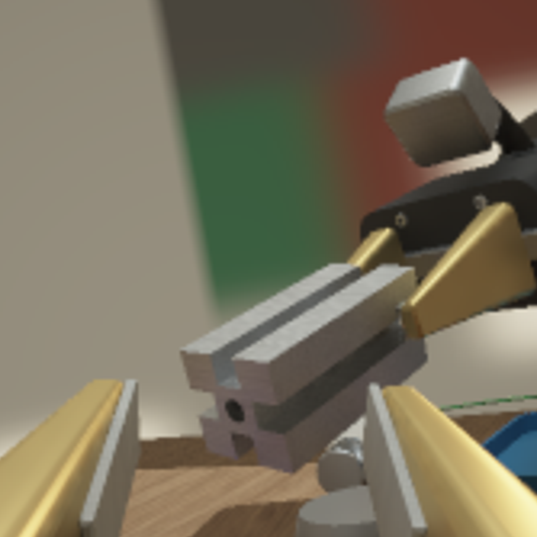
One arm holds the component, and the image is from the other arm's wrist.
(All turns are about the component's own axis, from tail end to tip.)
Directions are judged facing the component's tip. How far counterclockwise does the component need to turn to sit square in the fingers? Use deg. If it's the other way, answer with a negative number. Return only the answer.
11
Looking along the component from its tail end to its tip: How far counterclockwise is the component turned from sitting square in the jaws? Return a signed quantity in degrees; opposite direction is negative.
11
